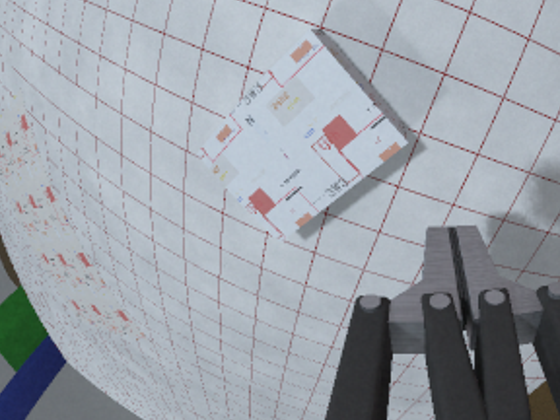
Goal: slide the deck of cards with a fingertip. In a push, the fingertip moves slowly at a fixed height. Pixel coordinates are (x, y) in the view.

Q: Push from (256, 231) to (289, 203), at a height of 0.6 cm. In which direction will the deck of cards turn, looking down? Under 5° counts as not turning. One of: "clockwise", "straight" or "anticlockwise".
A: anticlockwise
